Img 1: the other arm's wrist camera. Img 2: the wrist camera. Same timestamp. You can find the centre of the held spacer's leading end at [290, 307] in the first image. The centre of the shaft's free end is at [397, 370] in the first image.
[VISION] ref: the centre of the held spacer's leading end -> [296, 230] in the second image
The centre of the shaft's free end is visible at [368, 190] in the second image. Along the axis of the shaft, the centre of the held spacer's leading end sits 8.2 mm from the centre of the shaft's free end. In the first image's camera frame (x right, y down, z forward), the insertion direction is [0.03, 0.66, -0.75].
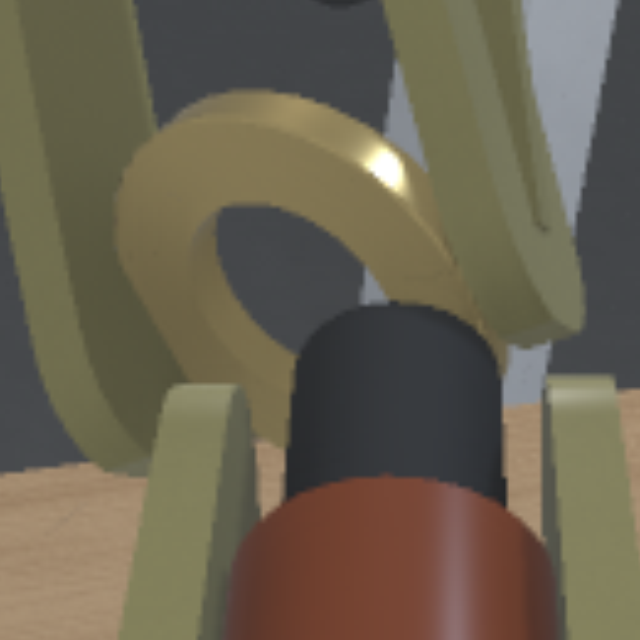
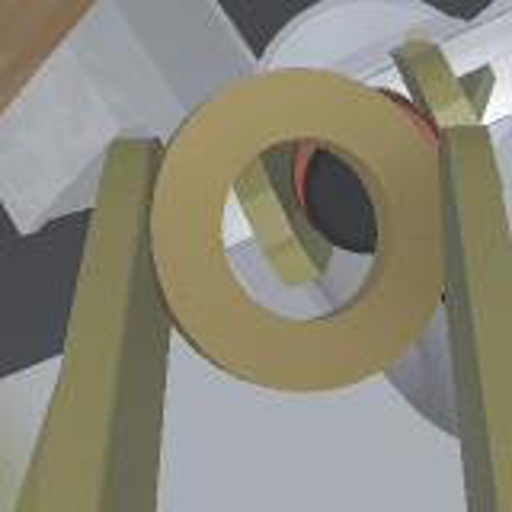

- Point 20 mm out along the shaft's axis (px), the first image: [401, 216]
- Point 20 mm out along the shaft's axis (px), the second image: [366, 211]
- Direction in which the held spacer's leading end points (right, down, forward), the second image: [-0.43, 0.13, 0.89]
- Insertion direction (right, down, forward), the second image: [0.00, -0.05, 1.00]
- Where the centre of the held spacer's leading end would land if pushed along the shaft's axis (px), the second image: [301, 220]
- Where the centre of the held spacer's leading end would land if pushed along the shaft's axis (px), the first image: [284, 374]
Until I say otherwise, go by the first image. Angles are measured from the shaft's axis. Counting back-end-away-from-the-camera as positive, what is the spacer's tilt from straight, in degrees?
-5 degrees
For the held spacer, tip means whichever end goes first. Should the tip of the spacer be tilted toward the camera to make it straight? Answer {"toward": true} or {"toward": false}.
{"toward": true}
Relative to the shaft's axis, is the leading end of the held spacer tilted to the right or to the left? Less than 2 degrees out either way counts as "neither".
Left
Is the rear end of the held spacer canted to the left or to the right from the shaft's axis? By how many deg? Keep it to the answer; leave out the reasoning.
Right, 27 degrees
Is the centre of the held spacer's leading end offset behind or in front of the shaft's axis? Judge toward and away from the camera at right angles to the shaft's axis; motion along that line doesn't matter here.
Behind
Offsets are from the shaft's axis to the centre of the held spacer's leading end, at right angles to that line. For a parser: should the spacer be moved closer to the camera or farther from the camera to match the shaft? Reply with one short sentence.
It should be moved closer to the camera.
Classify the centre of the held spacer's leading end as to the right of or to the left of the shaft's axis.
Left
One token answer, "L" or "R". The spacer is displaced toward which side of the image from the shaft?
L
